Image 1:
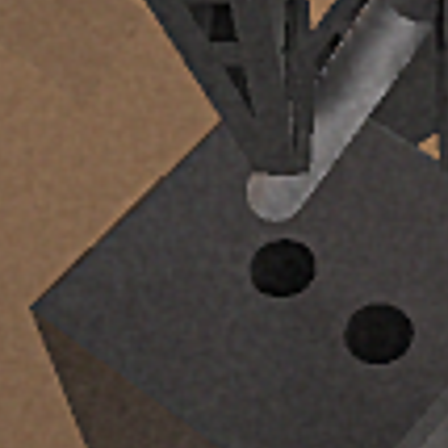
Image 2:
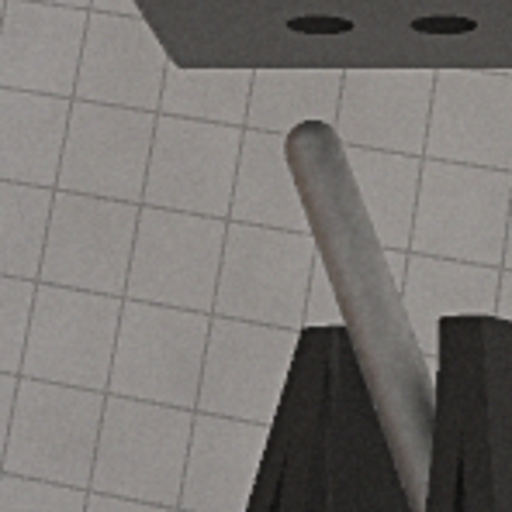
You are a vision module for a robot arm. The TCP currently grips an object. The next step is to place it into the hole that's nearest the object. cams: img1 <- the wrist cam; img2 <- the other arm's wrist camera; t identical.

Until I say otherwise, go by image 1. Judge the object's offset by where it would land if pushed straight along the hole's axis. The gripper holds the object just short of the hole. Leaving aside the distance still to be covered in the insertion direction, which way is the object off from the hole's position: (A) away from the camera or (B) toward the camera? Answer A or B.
A

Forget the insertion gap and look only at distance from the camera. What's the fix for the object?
Move it toward the camera.

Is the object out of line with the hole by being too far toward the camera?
No

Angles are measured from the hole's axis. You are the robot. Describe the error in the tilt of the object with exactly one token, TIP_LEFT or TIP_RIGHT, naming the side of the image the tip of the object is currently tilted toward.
TIP_LEFT

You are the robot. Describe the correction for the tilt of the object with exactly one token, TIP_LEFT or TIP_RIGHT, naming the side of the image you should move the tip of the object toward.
TIP_RIGHT

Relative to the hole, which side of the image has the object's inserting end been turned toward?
Left

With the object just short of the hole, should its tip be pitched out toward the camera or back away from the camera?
Out toward the camera

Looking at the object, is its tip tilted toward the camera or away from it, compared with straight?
away
